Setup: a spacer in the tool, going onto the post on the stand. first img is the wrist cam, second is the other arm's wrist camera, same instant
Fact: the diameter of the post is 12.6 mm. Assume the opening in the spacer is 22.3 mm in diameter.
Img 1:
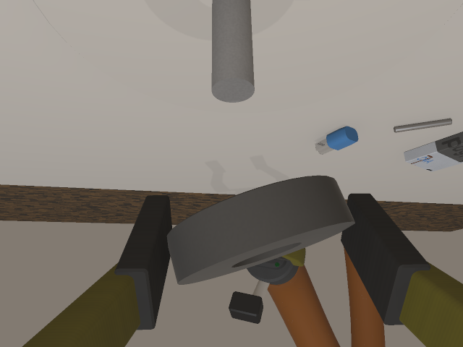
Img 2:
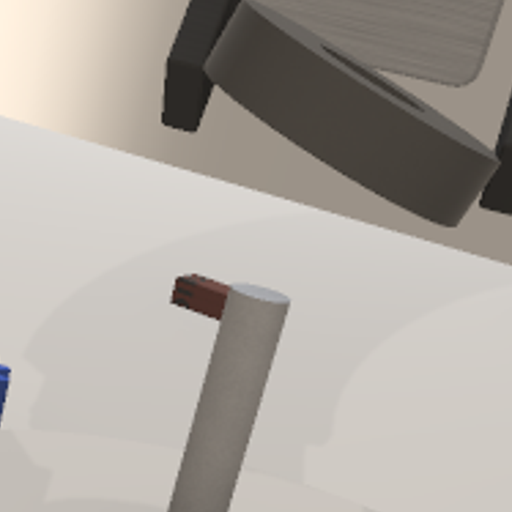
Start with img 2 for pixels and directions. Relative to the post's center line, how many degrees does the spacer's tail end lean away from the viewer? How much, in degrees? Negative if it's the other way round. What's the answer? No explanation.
0

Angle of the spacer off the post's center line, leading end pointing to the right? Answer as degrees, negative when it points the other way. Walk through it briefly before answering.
Leading end at [329, 146]
10 mm back along its center line: [361, 95]
If it were straight, that would be at [346, 89]
The difference has a component of 16.4 px to the right
At about 5.61 px/mm, that's 16.4 / 5.61 = 2.9 mm
Its tail end leans asin(2.9 / 10) = 17° that way, so its leading end points to the left
Answer: -17

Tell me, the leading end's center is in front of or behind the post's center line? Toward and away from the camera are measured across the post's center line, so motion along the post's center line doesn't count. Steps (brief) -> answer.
Img 2: leading end at [329, 146], post at [260, 292]
Img 1: leading end at [252, 213], post at [233, 91]
Let g be the gap along the axis, d the offset away from img 2's camera, and s the offset to the right in img 2
s ≈ 4.8 mm
In img 2 it looks 28.2 mm out along the axis: 0.98 g + 0.2 d = 28.2
In img 1 it looks 37.6 mm out along the axis: 0.83 g - 0.56 d - 0.01 s = 37.6
Solving: g = 32.6 mm, d = -18.9 mm
Answer: in front
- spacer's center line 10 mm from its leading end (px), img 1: [262, 244]
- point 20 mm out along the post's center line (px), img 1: [234, 153]
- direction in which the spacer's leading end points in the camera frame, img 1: [-0.31, -0.89, 0.33]
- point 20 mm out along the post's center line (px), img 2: [289, 194]
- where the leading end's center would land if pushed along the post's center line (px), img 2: [278, 318]
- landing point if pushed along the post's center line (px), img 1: [248, 121]

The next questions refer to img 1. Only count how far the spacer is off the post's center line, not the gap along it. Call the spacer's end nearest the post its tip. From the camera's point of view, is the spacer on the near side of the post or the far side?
The far side.

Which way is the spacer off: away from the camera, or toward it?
away
